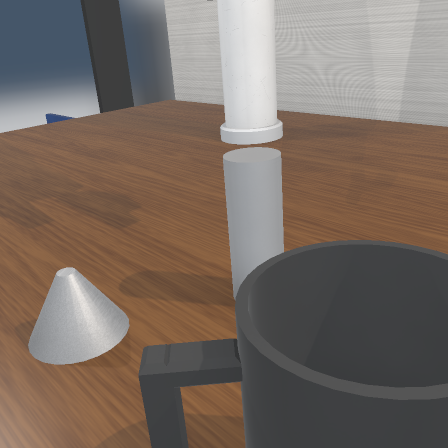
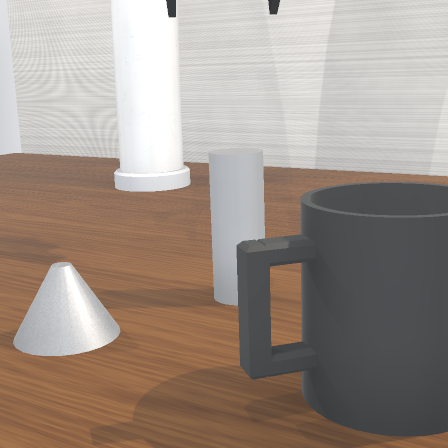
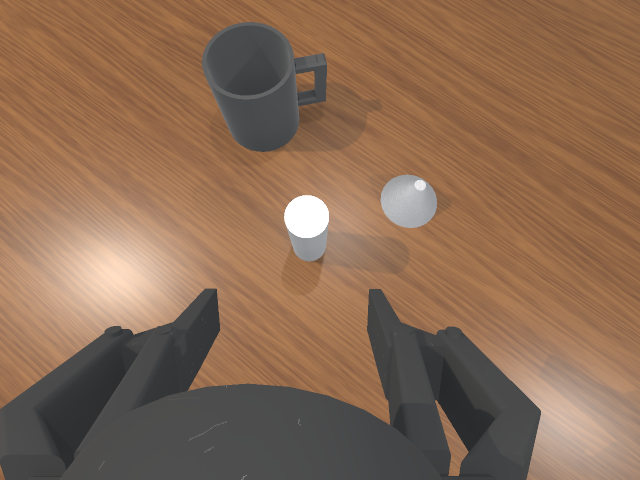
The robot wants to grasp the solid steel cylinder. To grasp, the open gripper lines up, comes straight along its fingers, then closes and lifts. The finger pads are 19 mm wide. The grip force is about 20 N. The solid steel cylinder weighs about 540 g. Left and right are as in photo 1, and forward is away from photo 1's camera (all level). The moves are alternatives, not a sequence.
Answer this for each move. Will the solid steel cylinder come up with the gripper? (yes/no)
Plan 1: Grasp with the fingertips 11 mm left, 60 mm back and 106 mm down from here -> yes
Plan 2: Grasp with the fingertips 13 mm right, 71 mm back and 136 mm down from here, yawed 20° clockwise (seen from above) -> no
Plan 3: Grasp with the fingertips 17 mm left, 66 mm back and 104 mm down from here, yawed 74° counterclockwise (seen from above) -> yes
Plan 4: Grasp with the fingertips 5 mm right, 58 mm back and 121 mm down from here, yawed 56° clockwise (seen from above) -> no
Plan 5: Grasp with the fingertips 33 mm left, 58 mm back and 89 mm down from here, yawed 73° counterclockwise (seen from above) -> no
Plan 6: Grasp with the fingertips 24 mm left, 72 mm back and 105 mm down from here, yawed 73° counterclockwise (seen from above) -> yes
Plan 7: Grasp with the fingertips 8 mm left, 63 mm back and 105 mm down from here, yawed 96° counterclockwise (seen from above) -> yes
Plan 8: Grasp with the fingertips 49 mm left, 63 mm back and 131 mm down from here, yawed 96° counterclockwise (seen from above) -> no
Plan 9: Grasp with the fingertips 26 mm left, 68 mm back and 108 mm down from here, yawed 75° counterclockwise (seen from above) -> yes
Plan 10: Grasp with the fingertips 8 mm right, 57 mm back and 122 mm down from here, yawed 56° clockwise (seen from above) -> no
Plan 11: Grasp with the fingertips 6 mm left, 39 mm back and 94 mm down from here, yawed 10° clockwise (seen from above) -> no
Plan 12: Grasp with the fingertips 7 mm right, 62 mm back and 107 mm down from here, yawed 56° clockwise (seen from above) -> no
